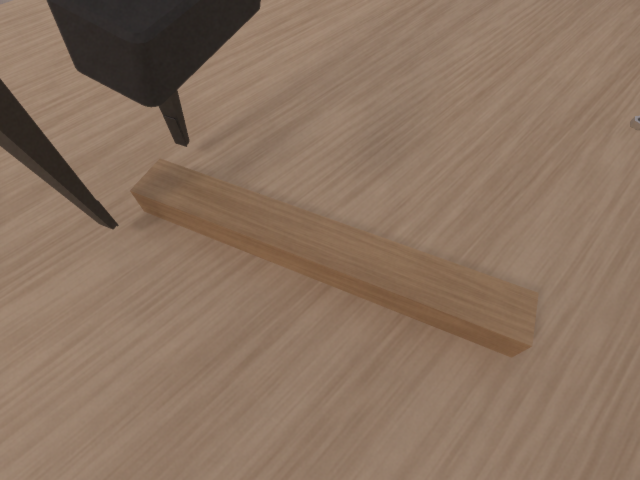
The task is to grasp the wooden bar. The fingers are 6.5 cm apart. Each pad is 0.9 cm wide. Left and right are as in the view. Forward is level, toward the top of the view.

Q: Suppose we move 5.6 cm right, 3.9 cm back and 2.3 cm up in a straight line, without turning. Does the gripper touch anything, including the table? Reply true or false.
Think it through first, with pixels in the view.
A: Path of the gripper's tip: (149, 181) to (226, 210)
Height above the table: 1.2 cm to 3.5 cm
Nothing is in the way.
Answer: false
